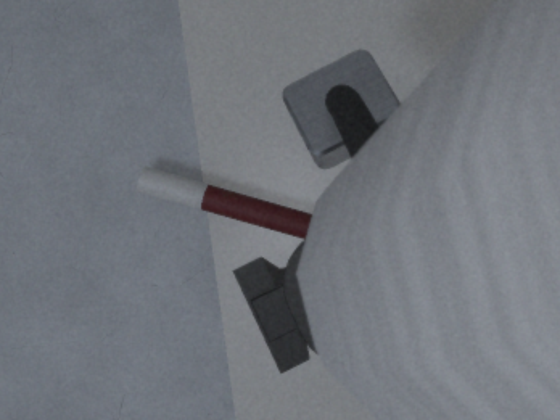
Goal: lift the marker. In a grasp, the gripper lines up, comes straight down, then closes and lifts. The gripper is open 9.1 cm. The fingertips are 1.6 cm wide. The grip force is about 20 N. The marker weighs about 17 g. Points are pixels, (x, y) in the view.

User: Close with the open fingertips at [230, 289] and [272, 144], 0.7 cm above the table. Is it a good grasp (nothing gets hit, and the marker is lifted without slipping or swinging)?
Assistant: Yes
